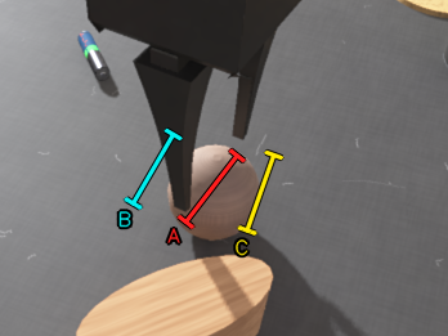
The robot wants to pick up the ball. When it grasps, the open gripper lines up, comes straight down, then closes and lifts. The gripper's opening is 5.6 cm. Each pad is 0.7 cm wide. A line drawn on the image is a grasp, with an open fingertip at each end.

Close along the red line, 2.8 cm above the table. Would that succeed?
Yes.
